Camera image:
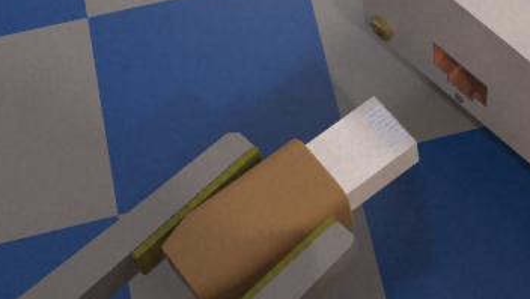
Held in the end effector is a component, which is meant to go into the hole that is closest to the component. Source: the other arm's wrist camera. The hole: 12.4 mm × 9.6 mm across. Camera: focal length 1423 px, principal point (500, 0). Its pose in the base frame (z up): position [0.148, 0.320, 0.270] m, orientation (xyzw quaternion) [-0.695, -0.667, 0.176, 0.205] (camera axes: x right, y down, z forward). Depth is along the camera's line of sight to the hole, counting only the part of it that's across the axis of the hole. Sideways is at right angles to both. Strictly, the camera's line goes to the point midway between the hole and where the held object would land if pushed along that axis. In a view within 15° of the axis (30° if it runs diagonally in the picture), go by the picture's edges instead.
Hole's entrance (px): (460, 74)
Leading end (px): (397, 127)
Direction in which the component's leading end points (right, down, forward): [0.76, -0.55, 0.34]
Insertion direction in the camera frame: [0.68, -0.62, 0.40]
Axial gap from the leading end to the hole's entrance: 16.2 mm
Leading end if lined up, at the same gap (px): (394, 135)

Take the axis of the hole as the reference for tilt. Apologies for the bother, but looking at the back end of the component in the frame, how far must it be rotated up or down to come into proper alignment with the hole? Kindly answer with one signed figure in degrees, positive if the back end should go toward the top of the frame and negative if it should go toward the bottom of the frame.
-6°

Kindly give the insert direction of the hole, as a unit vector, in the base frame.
[-0.70, 0.71, 0.00]

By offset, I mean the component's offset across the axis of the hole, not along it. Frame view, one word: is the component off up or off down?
up

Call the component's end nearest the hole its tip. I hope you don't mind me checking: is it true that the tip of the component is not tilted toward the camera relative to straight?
No

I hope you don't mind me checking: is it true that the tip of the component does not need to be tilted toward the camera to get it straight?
Yes

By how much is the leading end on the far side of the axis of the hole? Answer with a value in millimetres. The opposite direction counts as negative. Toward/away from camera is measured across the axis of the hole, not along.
-4.2

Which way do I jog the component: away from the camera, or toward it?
away

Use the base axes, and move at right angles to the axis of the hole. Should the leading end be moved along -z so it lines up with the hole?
Yes

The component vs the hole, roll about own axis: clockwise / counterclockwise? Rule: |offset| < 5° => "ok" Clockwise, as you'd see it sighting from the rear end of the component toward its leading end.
ok
